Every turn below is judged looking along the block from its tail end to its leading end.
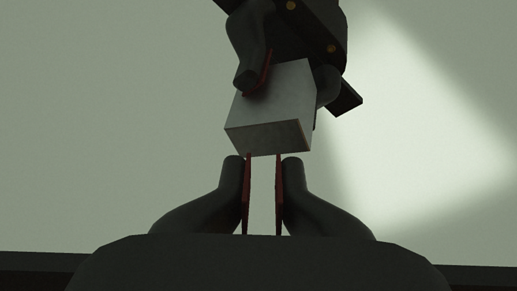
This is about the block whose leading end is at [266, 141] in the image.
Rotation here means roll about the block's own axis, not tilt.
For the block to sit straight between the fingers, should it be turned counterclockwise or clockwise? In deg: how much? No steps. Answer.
26.0° clockwise
